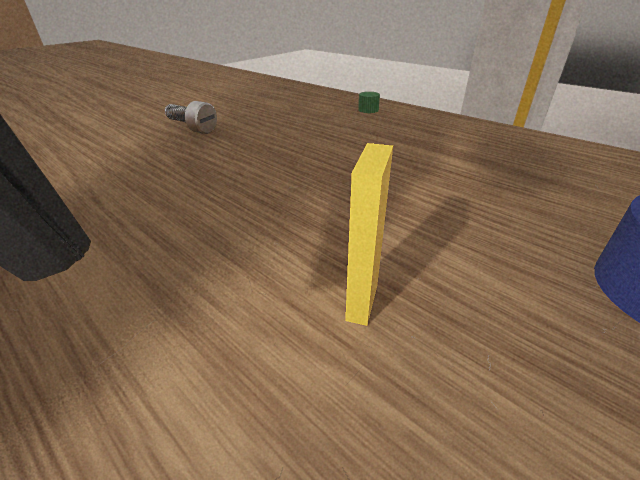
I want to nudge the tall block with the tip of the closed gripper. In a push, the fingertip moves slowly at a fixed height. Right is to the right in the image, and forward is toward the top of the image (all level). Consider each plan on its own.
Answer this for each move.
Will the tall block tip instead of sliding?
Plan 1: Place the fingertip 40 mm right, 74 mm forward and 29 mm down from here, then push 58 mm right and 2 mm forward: Yes.
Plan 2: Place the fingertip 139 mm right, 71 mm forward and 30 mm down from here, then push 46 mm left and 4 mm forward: Yes.
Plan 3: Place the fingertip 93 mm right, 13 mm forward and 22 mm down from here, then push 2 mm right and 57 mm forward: Yes.
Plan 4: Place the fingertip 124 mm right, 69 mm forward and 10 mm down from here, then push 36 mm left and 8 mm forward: Yes.
